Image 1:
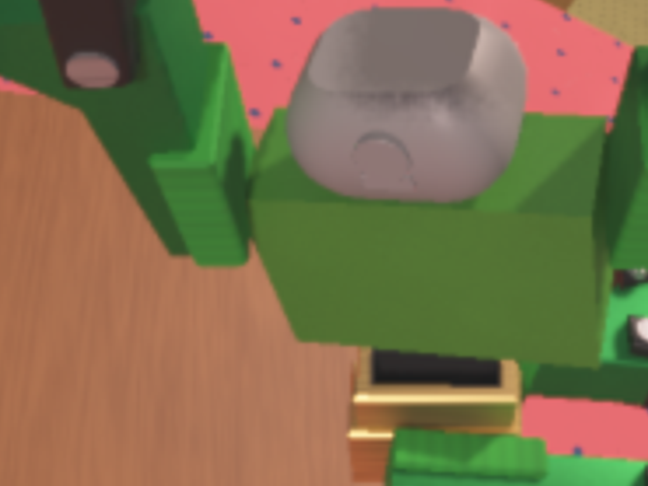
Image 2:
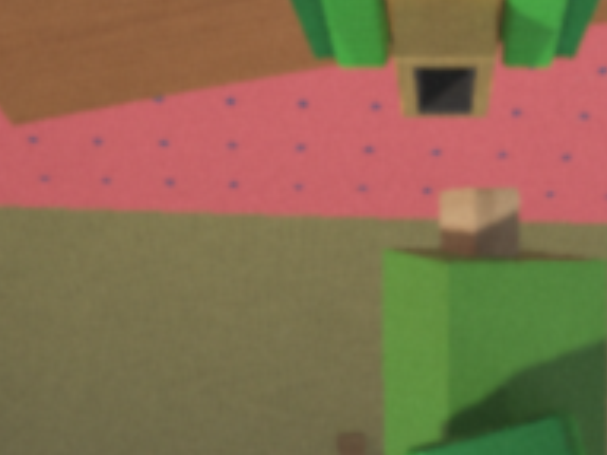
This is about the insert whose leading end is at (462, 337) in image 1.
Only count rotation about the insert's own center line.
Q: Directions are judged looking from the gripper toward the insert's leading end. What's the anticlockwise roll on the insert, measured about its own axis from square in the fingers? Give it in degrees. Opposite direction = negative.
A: -12

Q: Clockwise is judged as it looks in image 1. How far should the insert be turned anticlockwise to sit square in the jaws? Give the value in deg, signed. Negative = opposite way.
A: 12

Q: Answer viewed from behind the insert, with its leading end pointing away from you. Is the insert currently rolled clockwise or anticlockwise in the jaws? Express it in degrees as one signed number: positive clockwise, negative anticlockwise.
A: 12
